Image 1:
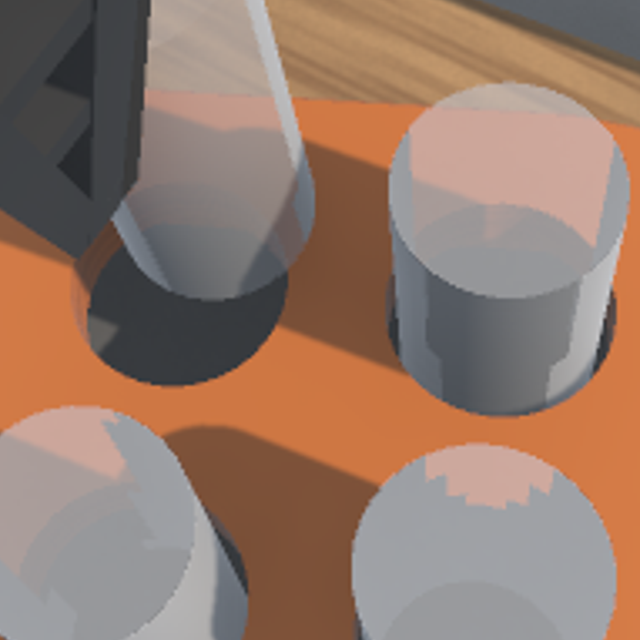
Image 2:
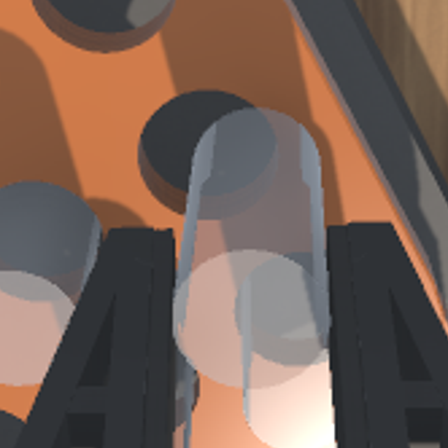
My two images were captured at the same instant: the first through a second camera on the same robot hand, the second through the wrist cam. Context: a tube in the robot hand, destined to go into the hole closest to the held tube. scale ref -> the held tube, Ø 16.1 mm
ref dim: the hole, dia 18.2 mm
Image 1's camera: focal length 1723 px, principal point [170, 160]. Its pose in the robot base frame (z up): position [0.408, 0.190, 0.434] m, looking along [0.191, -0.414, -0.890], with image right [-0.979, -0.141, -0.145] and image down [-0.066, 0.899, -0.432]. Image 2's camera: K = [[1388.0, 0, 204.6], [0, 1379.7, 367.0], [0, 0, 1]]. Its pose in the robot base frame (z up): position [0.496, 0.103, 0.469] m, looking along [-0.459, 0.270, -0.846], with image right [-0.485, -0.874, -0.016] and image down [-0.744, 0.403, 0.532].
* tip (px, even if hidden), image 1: [219, 212]
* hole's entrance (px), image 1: [178, 281]
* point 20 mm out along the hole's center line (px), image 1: [139, 179]
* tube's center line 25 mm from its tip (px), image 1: [161, 69]
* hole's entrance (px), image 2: [208, 156]
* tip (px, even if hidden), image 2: [256, 165]
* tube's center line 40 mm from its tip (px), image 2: [250, 314]
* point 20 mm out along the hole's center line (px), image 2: [205, 225]
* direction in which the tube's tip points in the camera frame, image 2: [0.05, -0.51, 0.86]
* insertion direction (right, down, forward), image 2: [0.02, -0.53, 0.85]
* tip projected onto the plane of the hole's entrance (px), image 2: [256, 157]
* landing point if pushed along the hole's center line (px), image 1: [222, 224]
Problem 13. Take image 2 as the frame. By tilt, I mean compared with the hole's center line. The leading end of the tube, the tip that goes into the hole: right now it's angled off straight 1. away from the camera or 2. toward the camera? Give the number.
1
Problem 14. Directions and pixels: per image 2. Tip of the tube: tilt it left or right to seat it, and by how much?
Left by 2°
